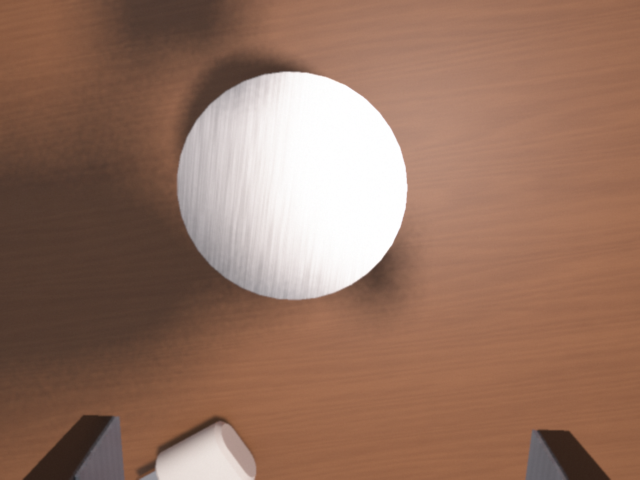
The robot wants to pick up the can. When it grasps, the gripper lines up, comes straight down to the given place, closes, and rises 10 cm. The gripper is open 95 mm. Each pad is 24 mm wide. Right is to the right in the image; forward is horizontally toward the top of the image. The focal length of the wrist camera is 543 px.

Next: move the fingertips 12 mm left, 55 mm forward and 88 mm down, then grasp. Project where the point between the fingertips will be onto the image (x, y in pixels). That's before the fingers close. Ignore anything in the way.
(296, 181)

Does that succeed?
Yes.
